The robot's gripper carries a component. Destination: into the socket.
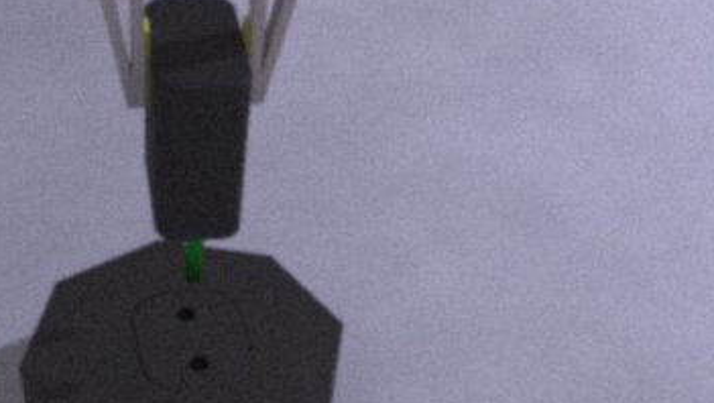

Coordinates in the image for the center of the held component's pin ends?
(189, 253)
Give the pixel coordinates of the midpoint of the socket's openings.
(191, 337)
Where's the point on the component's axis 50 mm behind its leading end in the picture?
(195, 79)
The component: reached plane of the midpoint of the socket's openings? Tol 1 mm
no
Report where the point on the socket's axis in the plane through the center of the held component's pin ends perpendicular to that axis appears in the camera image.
(191, 263)
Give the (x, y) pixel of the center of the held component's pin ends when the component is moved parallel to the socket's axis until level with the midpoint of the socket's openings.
(189, 327)
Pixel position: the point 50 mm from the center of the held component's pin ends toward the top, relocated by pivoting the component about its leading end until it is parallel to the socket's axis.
(187, 74)
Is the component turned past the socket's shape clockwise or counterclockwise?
clockwise
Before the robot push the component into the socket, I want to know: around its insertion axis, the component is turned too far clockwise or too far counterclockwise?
Too far clockwise
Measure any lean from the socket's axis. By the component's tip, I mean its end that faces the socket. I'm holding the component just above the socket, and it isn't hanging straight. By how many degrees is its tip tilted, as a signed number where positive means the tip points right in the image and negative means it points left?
-2°
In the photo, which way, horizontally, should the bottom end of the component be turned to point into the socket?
Right
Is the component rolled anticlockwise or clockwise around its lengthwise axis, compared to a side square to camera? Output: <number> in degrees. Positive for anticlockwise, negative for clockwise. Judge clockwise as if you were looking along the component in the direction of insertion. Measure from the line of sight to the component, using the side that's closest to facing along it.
8
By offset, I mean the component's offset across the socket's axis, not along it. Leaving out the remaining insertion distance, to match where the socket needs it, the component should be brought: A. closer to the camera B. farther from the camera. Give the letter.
A
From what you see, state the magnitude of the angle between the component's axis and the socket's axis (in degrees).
3°
